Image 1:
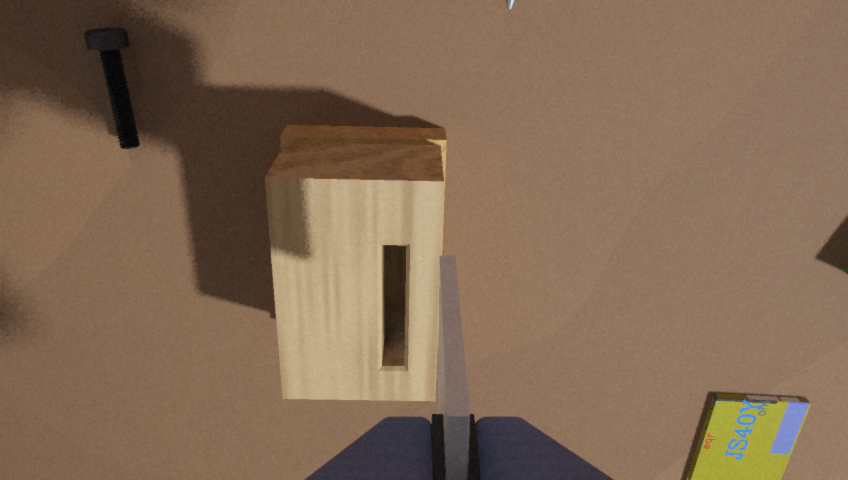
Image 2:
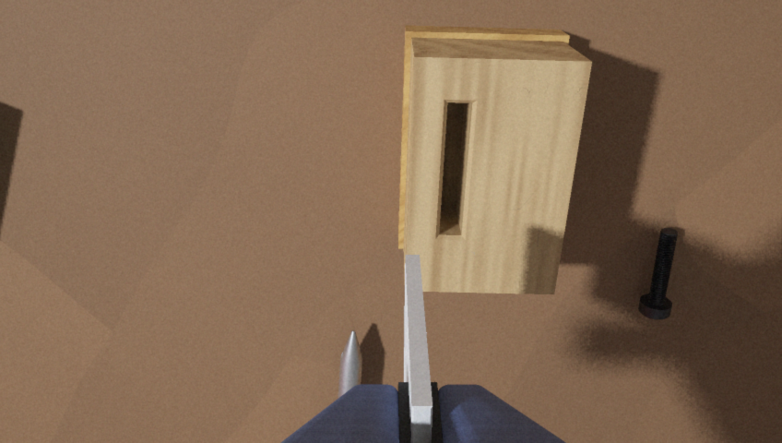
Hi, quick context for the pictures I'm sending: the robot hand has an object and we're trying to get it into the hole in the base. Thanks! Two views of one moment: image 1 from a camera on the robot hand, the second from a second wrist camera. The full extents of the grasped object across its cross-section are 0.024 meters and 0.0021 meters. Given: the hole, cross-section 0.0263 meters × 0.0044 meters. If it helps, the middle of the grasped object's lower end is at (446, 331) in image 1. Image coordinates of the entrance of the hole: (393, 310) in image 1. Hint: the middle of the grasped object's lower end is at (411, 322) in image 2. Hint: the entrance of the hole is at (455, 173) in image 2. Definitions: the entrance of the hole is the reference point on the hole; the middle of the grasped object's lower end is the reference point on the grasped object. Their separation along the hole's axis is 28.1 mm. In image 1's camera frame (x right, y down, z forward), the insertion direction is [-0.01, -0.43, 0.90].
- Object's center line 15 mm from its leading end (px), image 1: (449, 400)
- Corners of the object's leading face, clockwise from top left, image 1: (439, 254), (455, 254), (452, 399), (437, 399)
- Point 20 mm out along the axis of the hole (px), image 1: (389, 375)
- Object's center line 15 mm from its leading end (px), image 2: (414, 387)
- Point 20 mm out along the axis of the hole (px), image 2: (466, 219)
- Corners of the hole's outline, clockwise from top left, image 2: (447, 103), (472, 104), (461, 237), (439, 236)
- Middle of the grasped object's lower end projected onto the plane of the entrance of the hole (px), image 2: (407, 239)
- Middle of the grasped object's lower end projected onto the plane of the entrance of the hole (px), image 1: (440, 244)
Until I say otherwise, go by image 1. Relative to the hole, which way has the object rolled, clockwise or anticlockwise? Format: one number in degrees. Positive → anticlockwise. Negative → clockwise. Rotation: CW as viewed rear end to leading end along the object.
1
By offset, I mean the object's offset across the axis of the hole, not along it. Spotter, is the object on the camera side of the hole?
Yes
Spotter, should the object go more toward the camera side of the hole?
No
